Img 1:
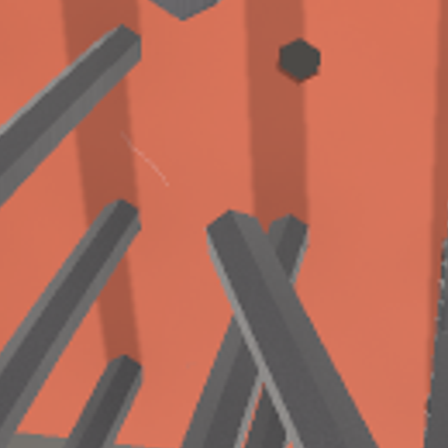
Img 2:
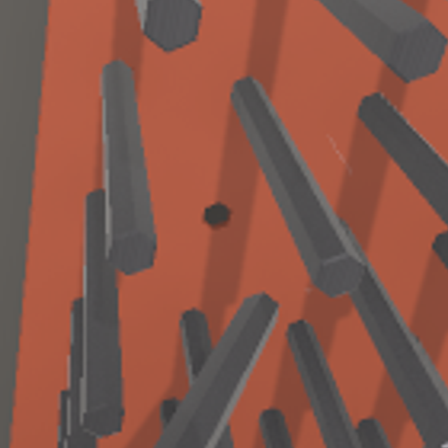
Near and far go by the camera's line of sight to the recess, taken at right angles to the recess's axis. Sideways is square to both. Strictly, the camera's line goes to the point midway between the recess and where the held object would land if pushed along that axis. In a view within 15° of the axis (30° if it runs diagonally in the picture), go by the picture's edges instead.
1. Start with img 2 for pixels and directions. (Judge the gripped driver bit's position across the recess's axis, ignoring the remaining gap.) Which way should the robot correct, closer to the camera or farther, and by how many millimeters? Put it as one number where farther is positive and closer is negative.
+4.9 mm
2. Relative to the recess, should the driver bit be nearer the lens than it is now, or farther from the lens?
Farther
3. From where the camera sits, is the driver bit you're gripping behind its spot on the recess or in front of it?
In front
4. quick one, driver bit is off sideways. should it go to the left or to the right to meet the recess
to the left
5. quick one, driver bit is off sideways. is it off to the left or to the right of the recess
to the right
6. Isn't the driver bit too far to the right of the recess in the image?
Yes
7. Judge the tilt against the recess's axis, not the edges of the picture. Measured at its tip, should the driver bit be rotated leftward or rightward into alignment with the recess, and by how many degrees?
Leftward, 18.9°
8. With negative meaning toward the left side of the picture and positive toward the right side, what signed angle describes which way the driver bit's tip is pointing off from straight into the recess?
+18.9°
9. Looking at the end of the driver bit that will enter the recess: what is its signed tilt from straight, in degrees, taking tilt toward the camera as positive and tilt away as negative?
-14.6°
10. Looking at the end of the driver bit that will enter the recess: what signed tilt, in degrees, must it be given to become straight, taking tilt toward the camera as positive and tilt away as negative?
14.6°
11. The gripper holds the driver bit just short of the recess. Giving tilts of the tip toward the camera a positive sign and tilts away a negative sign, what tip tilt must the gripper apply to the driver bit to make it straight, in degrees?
+14.6°
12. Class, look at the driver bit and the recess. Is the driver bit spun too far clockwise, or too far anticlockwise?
anticlockwise
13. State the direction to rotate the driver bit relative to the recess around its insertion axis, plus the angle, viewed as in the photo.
clockwise, 6.8°
